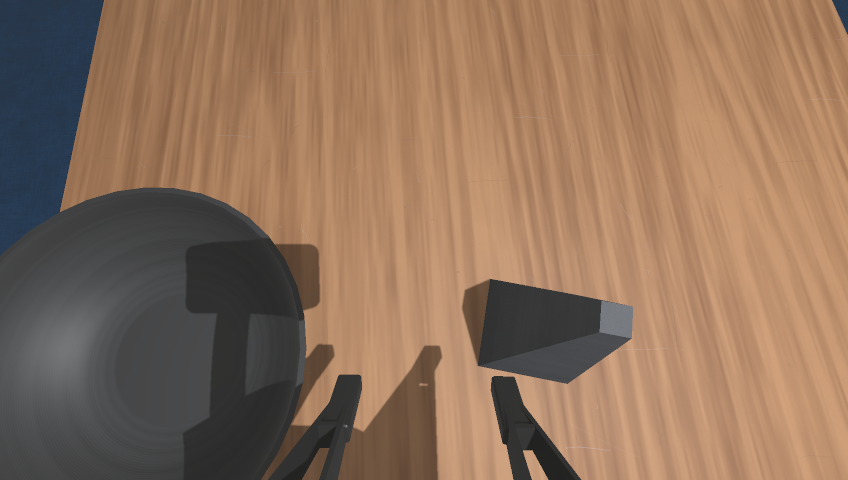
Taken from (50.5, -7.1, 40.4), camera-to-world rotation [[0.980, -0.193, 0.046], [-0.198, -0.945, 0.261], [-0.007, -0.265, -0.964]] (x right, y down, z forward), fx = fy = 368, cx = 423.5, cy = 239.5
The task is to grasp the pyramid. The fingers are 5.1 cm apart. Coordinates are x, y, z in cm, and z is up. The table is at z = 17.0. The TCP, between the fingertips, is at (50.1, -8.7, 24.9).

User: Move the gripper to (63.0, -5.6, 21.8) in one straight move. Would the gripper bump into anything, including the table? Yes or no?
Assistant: Yes

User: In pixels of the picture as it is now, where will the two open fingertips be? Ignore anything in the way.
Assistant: (609, 260) and (709, 261)
